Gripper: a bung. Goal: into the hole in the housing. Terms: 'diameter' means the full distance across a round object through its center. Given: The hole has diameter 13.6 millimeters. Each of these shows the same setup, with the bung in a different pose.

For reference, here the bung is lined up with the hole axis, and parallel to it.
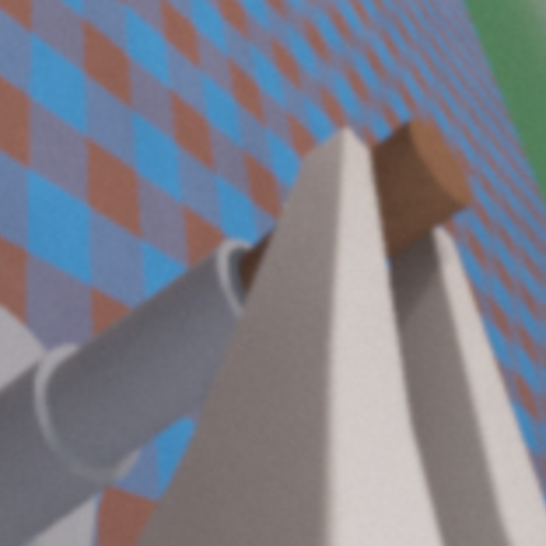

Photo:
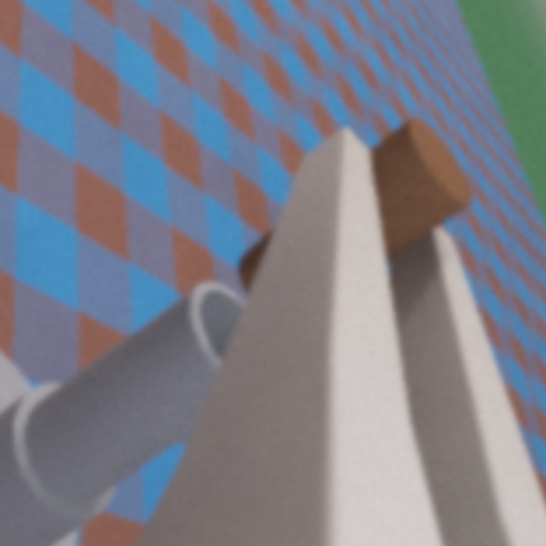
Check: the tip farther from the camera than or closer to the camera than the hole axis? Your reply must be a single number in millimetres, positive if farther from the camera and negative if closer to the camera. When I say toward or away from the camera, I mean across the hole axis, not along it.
-4
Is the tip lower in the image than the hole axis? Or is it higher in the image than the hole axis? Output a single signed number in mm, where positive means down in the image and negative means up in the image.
-3
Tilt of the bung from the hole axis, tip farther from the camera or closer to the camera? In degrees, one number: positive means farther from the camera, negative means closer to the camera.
0.0

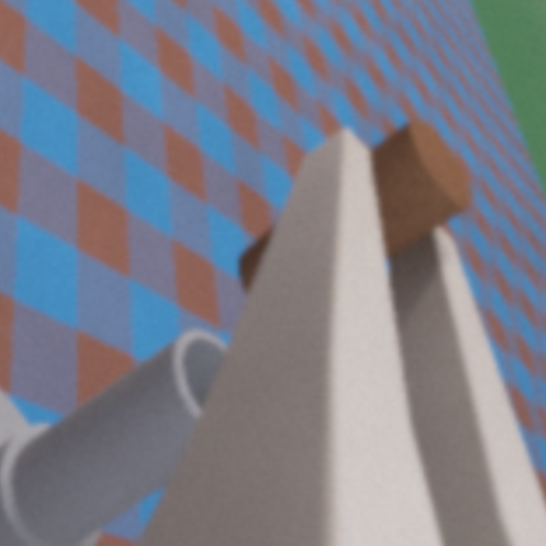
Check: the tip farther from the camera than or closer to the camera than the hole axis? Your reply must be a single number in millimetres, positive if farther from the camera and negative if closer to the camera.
-5
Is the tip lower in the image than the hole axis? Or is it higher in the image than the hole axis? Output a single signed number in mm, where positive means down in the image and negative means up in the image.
-7
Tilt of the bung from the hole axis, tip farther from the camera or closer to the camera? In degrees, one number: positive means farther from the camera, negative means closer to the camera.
-0.2

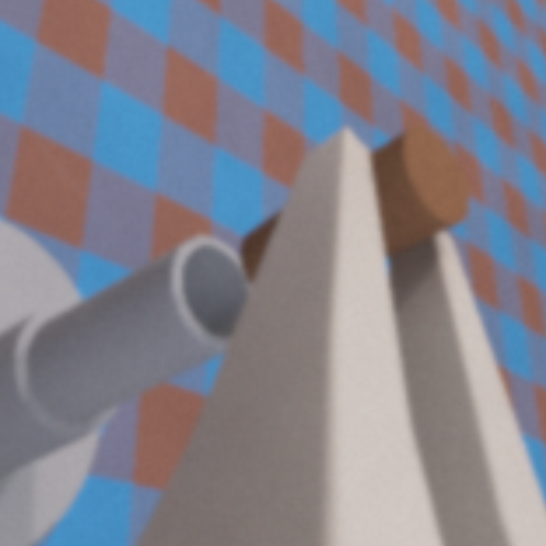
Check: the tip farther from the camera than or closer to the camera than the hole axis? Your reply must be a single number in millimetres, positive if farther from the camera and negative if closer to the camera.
3
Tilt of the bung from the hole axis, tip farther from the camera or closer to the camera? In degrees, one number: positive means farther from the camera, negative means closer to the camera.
0.0

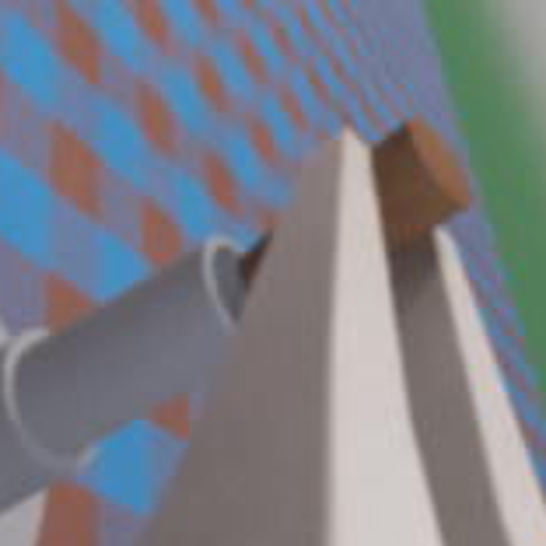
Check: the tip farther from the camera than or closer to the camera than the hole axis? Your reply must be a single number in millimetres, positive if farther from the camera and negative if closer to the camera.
1
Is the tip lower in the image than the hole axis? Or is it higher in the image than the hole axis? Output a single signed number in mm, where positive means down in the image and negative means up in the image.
1
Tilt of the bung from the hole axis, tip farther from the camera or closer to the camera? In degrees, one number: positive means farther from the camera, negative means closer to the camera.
3.1

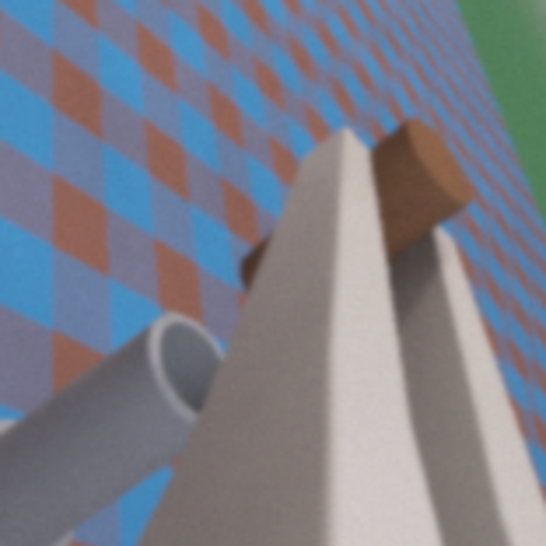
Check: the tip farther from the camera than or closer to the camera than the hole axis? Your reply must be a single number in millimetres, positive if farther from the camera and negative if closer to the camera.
7
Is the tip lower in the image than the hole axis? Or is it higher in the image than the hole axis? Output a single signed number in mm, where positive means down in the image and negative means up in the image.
-3
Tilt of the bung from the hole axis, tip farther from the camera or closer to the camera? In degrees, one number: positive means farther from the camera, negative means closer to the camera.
0.8
